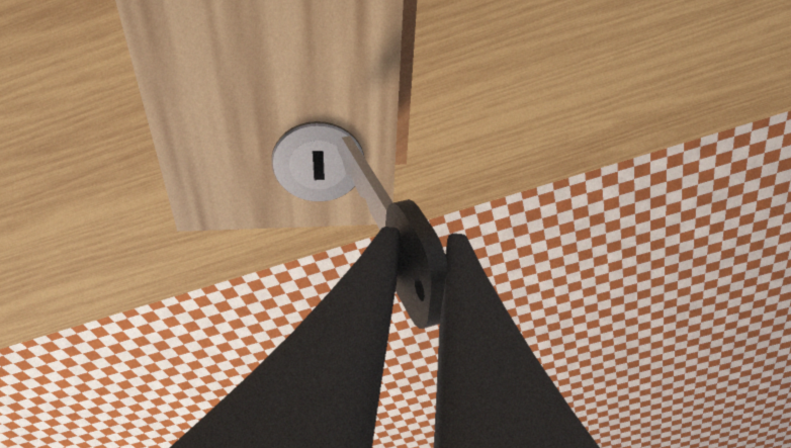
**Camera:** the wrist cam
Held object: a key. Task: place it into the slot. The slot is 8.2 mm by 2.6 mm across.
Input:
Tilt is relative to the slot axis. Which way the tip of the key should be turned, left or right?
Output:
It should be turned to the right.

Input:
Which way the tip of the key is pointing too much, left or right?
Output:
It points too much to the left.

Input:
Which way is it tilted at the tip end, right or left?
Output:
left

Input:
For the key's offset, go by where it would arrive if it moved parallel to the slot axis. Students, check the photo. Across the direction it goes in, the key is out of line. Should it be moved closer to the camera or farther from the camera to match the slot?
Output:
Farther

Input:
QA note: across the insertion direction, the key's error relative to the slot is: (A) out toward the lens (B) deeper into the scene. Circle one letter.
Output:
A

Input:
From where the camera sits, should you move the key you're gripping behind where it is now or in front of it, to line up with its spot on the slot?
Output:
Behind

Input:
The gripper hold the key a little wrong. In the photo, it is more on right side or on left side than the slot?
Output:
Right side
